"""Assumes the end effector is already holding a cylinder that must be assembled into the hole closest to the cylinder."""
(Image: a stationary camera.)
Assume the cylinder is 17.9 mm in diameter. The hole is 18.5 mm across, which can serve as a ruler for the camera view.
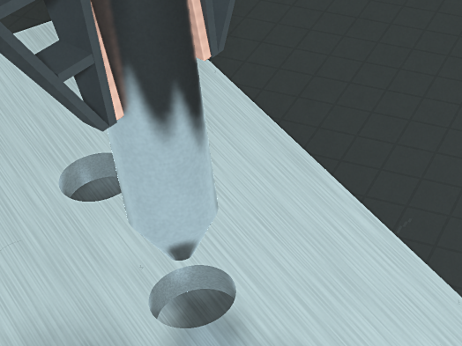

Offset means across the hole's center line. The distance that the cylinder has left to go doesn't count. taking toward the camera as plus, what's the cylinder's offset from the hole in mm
-3.7 mm
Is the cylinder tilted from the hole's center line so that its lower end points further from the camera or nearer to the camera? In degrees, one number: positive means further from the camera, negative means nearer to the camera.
-4.9
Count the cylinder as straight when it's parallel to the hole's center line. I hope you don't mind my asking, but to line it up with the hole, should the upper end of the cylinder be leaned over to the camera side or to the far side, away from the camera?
Camera side
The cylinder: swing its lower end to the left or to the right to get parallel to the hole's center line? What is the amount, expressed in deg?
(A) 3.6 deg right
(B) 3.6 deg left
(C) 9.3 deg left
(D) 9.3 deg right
A
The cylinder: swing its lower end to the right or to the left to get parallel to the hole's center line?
right
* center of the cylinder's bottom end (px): [180, 252]
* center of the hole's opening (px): [192, 295]
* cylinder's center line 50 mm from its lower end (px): [138, 25]
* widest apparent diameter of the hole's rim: 89 px
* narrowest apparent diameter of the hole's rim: 61 px
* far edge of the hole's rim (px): [184, 266]
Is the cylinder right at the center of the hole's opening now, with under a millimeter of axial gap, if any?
no
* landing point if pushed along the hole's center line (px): [189, 284]
